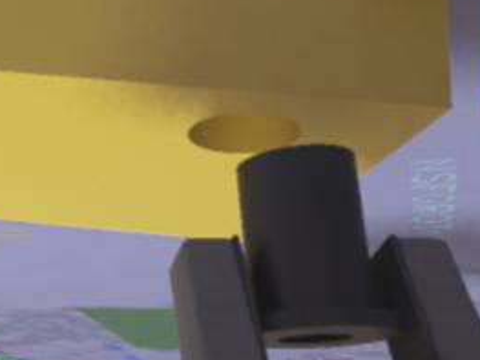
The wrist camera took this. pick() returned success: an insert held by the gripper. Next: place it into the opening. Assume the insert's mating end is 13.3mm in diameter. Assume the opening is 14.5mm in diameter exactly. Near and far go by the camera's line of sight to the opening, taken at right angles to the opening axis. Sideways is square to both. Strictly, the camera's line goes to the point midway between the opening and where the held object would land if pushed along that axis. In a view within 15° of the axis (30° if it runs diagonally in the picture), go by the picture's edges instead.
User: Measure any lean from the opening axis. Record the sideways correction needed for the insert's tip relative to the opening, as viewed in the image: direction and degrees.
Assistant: Right, 6°
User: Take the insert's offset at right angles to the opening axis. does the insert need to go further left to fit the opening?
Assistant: yes
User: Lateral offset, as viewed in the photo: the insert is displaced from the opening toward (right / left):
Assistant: Right
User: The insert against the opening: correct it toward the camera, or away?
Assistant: away
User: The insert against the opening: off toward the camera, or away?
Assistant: toward the camera
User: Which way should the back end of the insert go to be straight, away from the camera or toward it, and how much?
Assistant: Toward the camera, 2 degrees.
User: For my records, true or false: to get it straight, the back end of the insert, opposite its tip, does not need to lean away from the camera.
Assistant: True
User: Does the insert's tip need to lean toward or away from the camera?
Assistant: It needs to lean away from the camera.
